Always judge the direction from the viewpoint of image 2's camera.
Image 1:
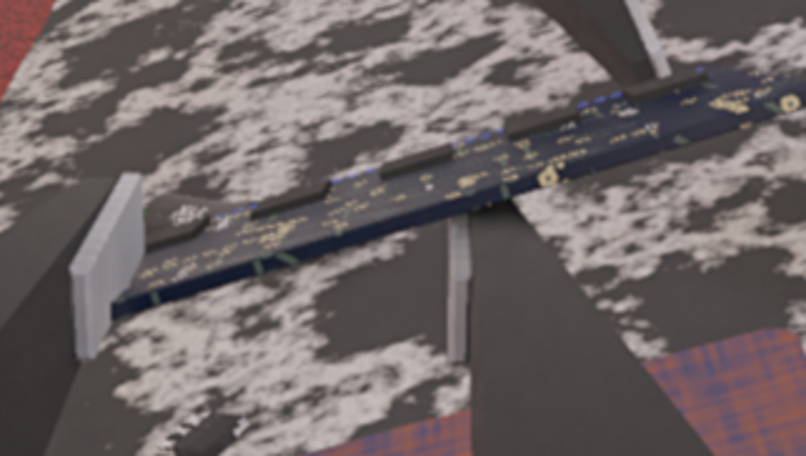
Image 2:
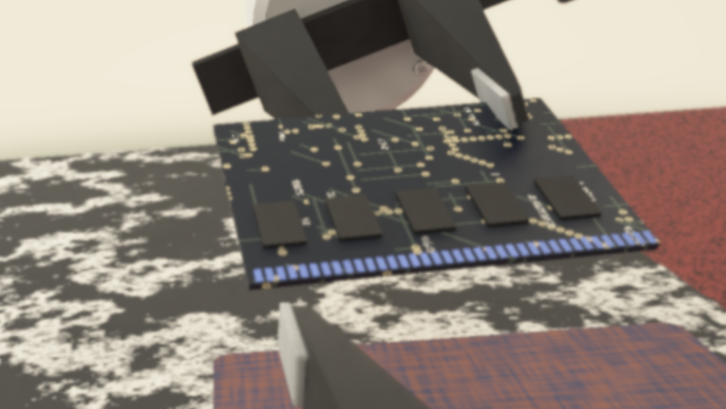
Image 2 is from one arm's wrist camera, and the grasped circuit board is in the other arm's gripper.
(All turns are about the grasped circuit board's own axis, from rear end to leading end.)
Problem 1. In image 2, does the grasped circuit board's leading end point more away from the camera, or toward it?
toward
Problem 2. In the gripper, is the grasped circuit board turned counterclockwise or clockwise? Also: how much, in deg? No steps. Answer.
18 degrees clockwise
